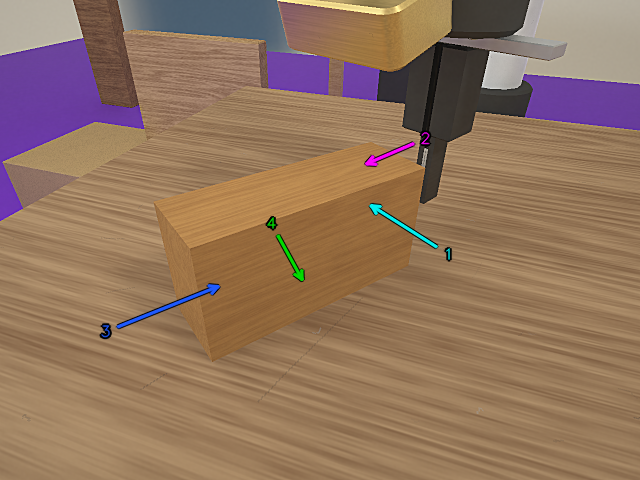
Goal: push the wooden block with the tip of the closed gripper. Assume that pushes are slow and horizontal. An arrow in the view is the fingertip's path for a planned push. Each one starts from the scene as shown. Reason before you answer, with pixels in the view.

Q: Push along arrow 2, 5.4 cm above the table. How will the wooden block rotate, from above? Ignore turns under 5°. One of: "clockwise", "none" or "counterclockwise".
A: Center of mass: (301, 238)
Path: (413, 143) to (366, 163)
The line of the push goes through the center of mass.
That leaves almost no lever to turn it.
Answer: none

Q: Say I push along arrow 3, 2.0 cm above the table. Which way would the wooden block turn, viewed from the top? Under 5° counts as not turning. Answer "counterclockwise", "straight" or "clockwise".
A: Center of mass: (301, 238)
Path: (118, 326) to (217, 286)
The line of the push goes through the center of mass.
That leaves almost no lever to turn it.
Answer: straight
